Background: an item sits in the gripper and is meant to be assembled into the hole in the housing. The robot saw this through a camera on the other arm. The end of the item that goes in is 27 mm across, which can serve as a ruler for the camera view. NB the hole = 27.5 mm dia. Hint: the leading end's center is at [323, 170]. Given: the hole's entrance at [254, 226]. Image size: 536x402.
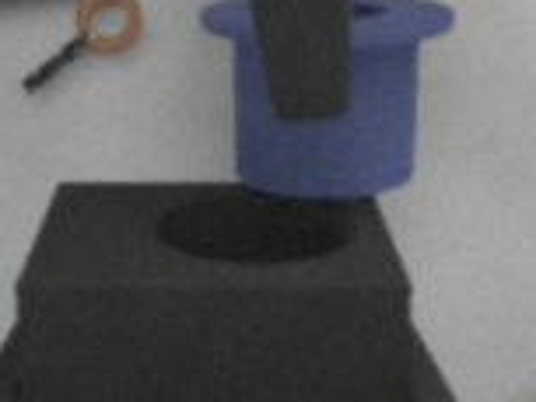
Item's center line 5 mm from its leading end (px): [324, 138]
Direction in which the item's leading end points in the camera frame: [0.01, 0.95, 0.32]
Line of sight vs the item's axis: 73°
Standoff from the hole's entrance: 1.7 mm
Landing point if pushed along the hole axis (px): [323, 181]

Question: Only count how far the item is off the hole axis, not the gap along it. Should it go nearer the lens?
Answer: Yes

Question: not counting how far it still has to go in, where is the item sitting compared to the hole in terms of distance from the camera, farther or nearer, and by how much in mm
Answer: farther, 21.1 mm

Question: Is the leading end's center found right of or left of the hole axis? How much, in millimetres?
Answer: Right, 9.6 mm

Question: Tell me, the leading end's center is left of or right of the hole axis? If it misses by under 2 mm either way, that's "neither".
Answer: Right
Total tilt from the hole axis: 1°
